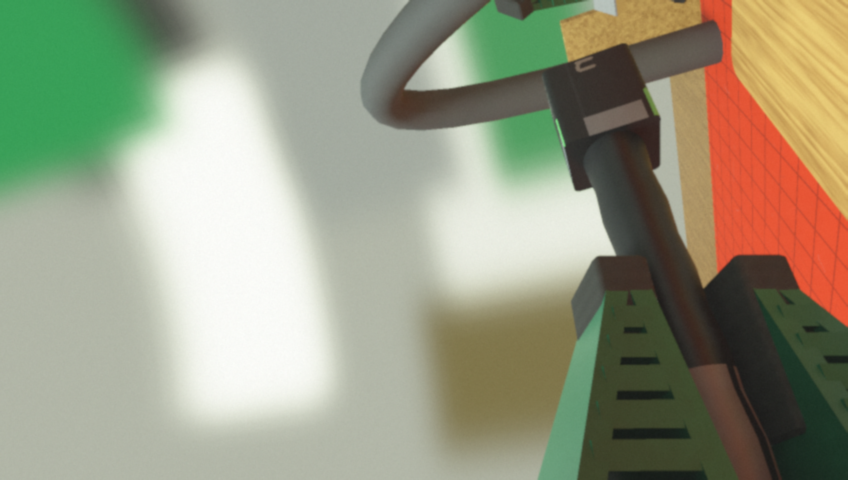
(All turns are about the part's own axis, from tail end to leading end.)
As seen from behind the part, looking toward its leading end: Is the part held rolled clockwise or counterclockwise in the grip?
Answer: counterclockwise

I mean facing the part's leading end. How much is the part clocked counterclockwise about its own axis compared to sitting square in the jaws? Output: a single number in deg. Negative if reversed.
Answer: -21

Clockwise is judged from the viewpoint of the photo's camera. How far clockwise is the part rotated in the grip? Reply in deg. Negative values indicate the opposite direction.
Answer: -21

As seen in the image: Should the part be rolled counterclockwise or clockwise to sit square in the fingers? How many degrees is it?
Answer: 21° clockwise
